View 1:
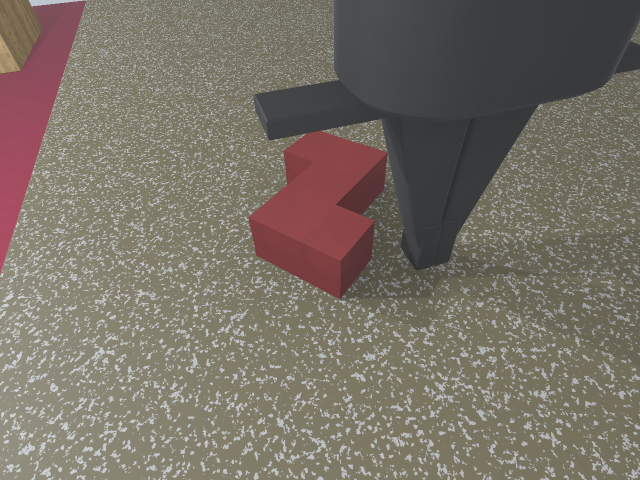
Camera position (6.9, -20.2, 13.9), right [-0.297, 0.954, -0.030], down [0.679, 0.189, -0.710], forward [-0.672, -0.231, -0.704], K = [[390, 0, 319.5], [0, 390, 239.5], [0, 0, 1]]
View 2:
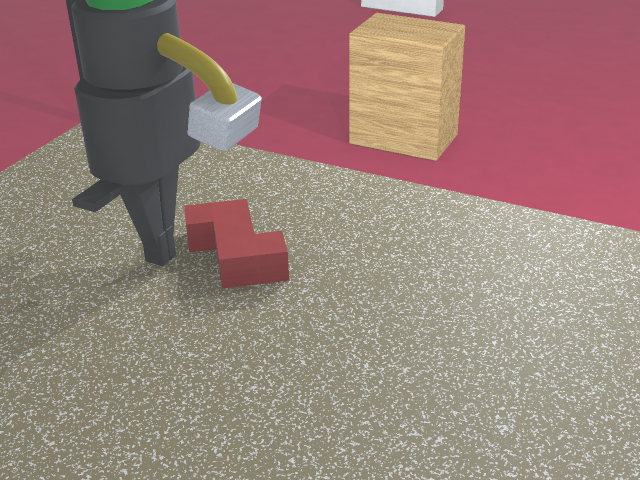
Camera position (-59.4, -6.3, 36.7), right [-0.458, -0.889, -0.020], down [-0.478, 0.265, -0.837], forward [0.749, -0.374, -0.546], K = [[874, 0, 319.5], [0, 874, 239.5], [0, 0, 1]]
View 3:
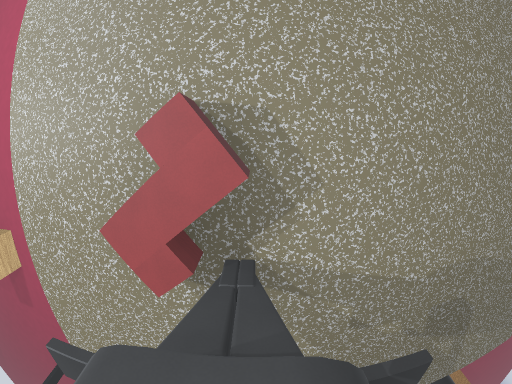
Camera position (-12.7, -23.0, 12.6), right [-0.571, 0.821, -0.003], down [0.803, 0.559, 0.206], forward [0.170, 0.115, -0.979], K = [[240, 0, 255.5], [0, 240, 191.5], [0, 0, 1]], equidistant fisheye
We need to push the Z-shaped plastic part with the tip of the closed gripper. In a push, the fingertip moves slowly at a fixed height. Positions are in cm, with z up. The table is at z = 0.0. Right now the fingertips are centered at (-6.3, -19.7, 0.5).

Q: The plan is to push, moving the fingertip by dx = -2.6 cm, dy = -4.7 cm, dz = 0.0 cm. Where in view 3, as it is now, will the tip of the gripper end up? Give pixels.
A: (194, 190)

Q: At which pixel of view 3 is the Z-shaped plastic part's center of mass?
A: (171, 201)

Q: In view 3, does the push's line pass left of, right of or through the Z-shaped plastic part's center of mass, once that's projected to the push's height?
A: Right of it

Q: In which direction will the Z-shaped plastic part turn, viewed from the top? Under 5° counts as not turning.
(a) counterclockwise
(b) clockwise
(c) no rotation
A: a
